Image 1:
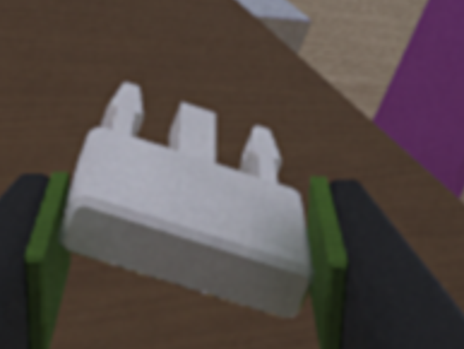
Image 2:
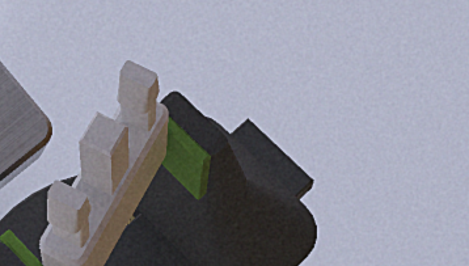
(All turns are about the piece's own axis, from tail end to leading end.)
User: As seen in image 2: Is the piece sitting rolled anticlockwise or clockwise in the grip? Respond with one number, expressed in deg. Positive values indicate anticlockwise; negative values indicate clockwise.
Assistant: 18.9
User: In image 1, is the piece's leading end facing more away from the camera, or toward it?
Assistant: Away
